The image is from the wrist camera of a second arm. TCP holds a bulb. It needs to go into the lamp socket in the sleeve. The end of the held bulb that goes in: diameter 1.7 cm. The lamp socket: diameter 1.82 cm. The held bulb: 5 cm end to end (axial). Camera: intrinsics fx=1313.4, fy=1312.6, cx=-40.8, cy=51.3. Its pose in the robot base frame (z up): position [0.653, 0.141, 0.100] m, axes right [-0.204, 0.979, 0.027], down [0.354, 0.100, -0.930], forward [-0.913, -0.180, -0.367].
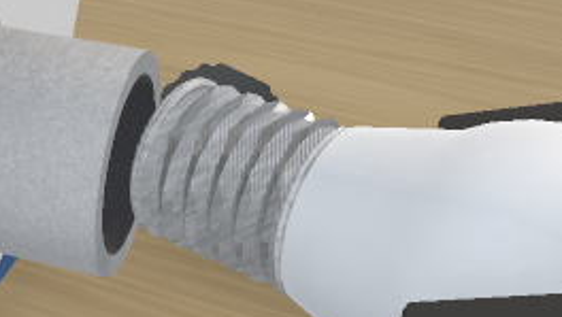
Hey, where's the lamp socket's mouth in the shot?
(129, 164)
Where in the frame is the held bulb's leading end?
(175, 154)
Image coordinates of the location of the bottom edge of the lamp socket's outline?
(112, 255)
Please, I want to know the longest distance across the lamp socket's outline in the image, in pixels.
184 px
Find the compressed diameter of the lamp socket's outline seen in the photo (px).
40 px
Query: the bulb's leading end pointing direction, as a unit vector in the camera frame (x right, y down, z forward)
[-0.73, -0.28, 0.63]
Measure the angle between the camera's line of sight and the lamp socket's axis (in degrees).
78 deg
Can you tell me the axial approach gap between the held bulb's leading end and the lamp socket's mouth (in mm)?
3.6 mm
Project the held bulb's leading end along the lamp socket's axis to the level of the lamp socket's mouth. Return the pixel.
(140, 147)
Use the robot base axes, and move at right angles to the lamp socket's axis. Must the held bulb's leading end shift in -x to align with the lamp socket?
no
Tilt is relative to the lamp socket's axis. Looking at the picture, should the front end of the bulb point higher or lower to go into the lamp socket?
lower
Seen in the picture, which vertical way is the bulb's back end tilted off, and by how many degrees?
Down, 9°
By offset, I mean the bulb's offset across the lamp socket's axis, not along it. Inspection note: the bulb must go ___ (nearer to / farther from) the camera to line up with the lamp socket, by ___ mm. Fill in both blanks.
Nearer to, 3.6 mm
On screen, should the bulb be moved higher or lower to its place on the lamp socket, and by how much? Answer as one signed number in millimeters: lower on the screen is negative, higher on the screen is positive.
-1.8 mm
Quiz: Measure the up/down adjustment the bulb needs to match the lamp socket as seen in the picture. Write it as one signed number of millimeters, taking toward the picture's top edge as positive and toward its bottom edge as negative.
-1.8 mm
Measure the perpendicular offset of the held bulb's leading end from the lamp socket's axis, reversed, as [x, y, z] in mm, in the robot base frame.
[3.9, -0.8, -0.1]
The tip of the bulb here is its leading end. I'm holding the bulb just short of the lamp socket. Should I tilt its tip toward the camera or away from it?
Toward the camera.
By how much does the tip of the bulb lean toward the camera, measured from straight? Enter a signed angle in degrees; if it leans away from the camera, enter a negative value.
-18°
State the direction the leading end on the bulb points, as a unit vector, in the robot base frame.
[-0.52, -0.85, 0.01]
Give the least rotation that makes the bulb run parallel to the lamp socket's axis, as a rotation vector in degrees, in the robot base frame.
[0, 0, 20]
